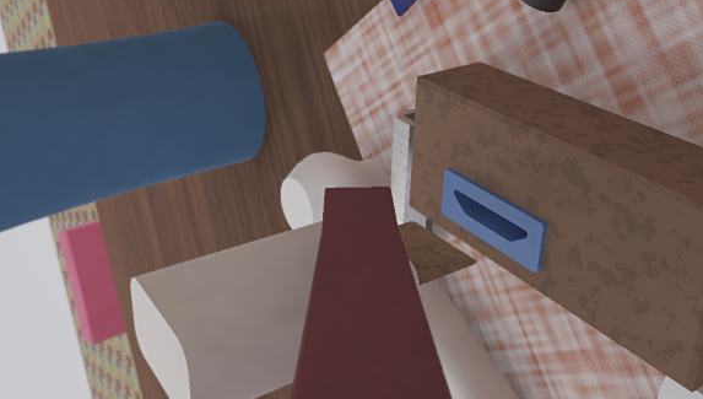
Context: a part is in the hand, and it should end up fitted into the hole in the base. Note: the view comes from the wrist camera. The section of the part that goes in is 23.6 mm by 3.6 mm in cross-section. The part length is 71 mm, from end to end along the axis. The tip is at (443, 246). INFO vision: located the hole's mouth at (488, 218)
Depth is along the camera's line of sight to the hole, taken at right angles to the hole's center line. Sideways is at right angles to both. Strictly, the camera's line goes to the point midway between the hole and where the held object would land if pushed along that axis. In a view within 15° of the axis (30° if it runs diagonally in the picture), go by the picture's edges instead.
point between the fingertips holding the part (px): (359, 271)
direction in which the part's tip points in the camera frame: [0.85, -0.18, 0.50]
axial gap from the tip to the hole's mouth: 17.7 mm
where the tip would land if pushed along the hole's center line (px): (496, 225)

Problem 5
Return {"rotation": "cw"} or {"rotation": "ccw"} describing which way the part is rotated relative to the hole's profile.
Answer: {"rotation": "ccw"}

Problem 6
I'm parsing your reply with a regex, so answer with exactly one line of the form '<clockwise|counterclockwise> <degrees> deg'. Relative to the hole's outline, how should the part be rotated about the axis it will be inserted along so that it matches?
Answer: clockwise 3 deg

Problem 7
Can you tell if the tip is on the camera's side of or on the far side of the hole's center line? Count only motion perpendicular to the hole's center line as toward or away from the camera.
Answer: camera's side

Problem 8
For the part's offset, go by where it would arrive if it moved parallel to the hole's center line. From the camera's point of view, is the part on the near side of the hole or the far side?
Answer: The near side.

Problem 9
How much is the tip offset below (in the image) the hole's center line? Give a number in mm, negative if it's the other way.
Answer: 2.3

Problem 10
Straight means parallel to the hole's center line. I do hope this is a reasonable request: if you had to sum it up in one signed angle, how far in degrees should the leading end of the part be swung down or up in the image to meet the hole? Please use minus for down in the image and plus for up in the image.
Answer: +2°

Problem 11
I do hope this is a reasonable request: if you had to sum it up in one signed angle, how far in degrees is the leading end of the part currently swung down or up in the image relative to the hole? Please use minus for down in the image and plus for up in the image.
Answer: -2°
